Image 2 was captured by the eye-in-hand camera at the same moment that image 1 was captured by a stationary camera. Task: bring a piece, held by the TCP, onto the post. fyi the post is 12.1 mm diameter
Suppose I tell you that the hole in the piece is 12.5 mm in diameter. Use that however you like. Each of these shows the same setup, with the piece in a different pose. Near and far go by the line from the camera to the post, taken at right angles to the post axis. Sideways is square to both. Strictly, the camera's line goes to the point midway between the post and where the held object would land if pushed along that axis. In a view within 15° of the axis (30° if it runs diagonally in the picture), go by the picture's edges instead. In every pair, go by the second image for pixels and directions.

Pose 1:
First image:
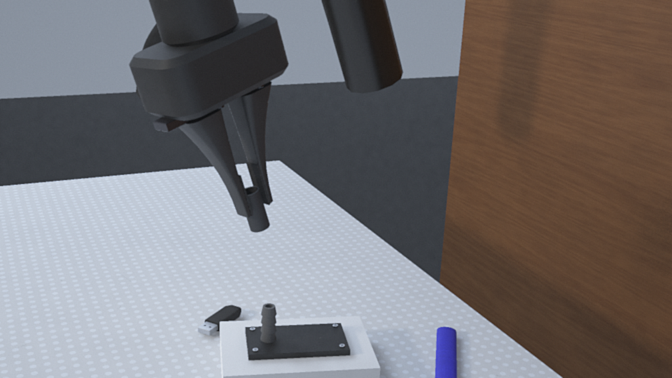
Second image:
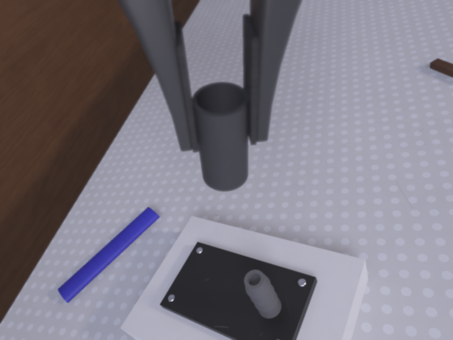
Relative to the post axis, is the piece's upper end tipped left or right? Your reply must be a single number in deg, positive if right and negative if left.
14
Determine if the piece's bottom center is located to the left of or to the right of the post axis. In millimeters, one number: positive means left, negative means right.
-9
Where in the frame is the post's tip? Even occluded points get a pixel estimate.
x=254, y=279
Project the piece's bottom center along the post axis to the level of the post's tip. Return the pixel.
x=273, y=274

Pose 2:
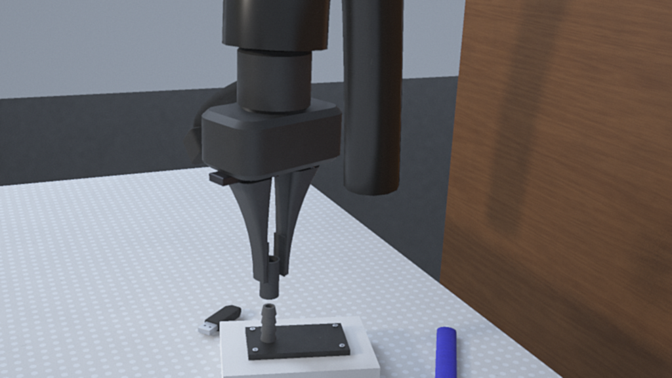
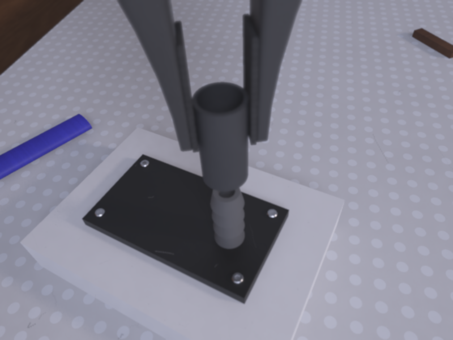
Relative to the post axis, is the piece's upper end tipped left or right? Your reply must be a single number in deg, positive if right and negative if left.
0
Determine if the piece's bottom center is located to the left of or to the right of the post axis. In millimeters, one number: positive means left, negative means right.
0
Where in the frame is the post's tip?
x=226, y=191
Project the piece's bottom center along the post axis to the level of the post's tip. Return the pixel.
x=226, y=191

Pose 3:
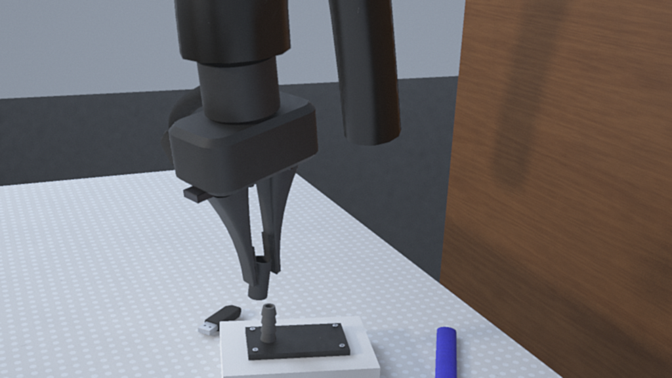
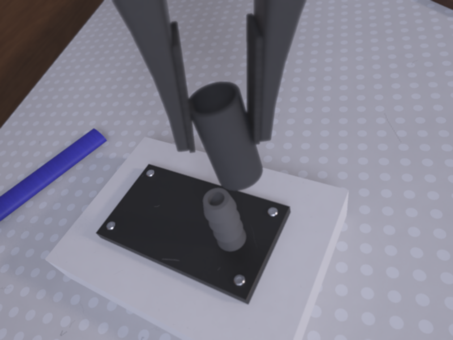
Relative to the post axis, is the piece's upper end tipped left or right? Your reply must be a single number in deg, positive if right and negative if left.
-3
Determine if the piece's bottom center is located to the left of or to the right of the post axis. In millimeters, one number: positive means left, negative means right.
-10
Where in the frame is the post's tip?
x=216, y=198
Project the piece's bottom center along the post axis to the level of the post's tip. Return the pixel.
x=246, y=193

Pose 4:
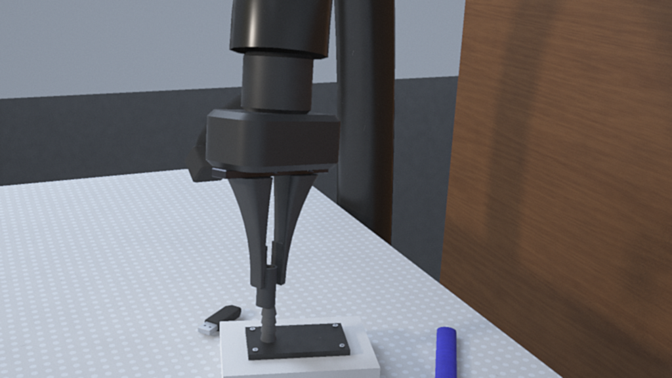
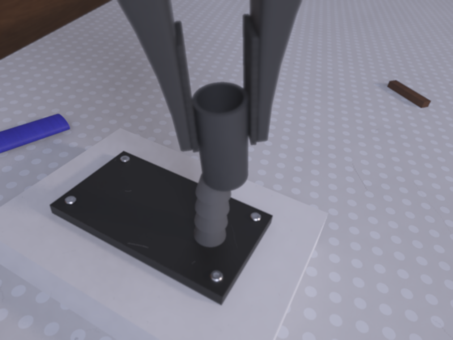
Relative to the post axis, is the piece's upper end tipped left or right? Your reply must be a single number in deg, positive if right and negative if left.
-7
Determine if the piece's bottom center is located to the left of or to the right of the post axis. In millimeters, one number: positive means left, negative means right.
-3
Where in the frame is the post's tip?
x=214, y=177
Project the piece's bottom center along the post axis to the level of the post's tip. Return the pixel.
x=224, y=177

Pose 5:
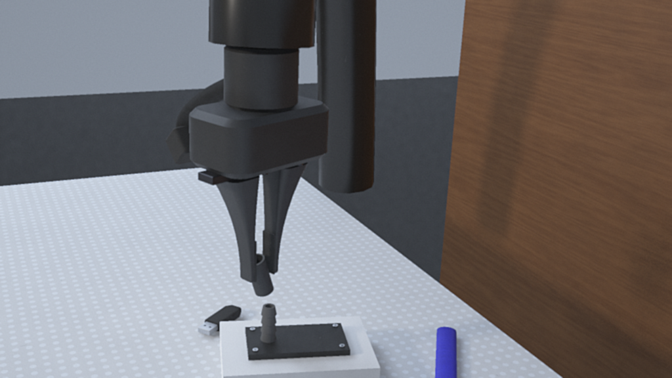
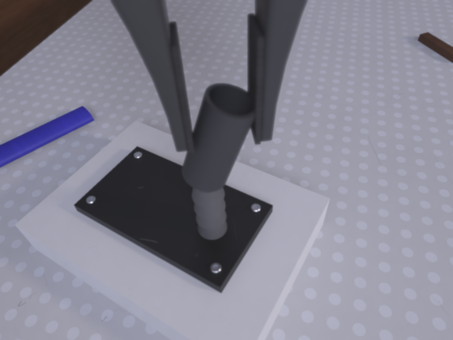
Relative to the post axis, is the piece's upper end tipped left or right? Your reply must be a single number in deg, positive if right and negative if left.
19
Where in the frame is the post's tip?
x=206, y=182
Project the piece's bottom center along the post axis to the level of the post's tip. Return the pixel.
x=207, y=195

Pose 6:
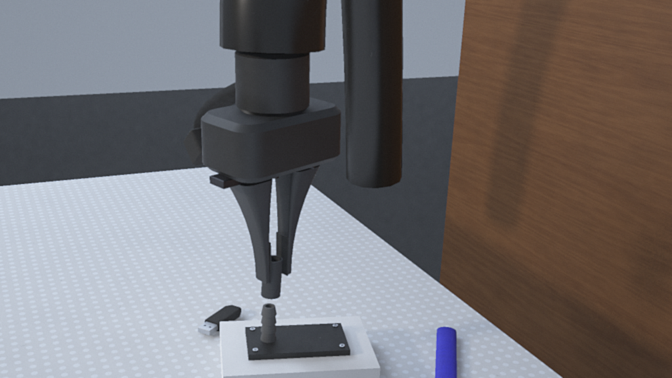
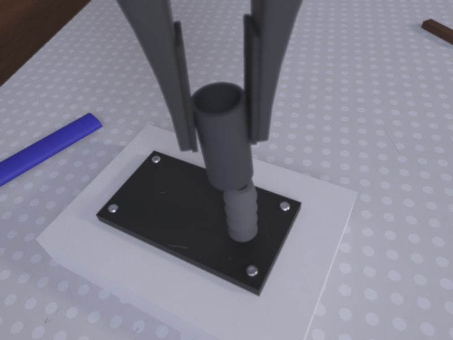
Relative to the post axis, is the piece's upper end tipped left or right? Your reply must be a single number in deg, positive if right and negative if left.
-3
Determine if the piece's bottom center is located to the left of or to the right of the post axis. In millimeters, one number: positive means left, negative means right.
3
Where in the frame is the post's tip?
x=239, y=183
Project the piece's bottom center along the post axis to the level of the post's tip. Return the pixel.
x=232, y=188
